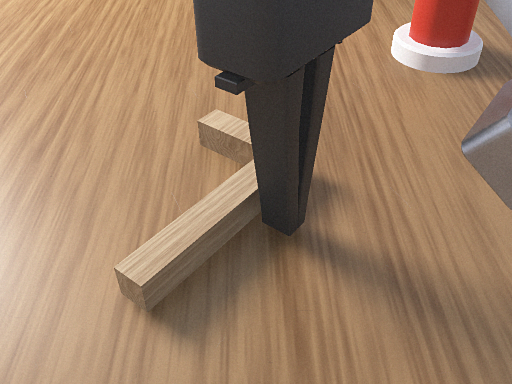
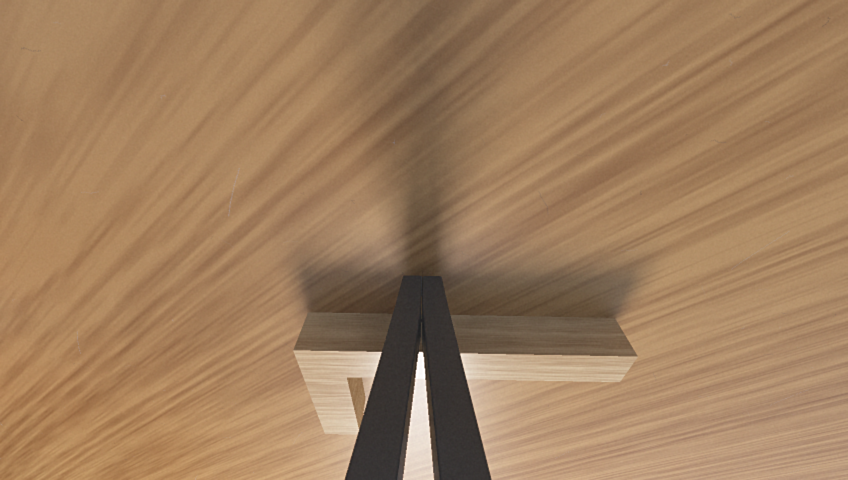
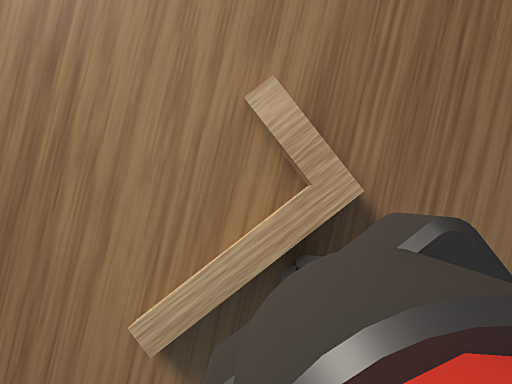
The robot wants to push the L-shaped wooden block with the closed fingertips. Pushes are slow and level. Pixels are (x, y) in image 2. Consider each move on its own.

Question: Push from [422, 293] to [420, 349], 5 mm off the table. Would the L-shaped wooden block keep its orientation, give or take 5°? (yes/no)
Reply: yes

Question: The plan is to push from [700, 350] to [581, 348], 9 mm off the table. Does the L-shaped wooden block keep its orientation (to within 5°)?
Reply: Yes.

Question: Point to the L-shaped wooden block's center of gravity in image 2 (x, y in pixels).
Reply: [422, 360]

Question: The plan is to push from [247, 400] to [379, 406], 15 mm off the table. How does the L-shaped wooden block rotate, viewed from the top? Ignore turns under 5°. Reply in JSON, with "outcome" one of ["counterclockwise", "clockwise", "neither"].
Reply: {"outcome": "counterclockwise"}

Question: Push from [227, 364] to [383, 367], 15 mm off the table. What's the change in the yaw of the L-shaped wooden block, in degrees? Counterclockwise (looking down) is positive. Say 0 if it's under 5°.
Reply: 0

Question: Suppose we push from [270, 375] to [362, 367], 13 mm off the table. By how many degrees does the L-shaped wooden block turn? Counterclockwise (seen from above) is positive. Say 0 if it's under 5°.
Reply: 0
